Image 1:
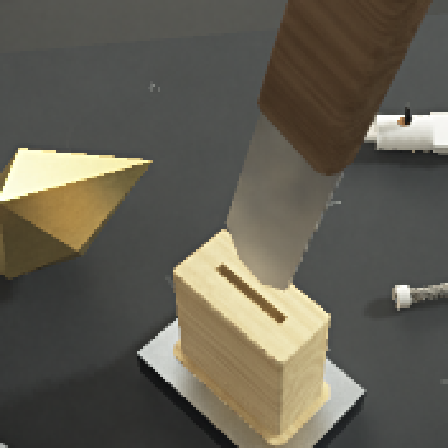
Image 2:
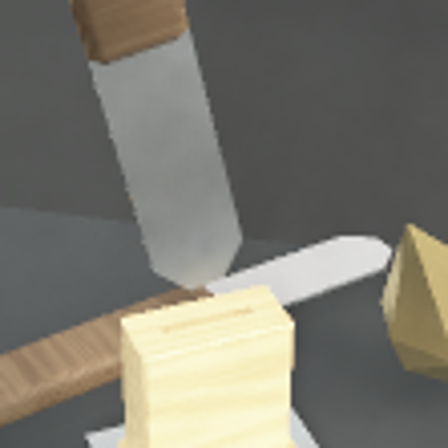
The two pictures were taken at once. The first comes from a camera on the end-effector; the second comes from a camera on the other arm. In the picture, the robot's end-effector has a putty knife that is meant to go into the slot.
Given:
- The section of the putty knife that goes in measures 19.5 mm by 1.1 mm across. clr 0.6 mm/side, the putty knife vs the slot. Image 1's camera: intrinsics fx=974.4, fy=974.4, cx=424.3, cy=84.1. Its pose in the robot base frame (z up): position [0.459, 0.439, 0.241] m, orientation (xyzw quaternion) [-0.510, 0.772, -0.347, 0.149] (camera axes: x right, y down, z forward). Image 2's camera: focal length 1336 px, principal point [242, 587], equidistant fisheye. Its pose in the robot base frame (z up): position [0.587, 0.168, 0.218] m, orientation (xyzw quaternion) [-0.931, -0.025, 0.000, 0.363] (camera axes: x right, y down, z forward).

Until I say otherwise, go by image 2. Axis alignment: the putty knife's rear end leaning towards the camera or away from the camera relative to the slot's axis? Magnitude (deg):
5° towards

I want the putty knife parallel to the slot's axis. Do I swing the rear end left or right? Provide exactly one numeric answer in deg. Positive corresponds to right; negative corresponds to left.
12
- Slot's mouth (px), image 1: [250, 293]
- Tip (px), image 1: [250, 270]
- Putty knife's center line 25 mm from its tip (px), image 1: [270, 219]
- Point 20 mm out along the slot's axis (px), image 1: [250, 242]
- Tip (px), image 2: [206, 283]
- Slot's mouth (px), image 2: [206, 320]
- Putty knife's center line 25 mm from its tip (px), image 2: [179, 189]
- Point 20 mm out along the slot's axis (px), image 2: [207, 242]
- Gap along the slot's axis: 9.6 mm
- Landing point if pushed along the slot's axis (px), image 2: [206, 320]
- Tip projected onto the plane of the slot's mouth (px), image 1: [250, 294]
